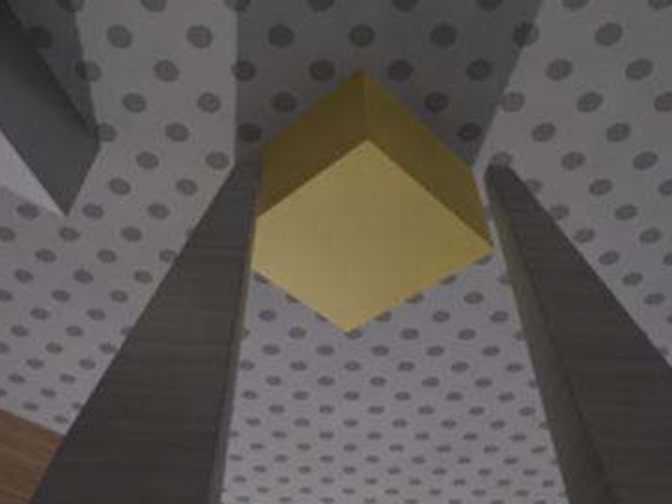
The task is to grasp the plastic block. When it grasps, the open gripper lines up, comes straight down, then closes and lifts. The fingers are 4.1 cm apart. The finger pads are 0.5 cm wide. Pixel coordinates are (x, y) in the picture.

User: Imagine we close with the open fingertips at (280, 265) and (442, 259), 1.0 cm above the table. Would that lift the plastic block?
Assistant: No
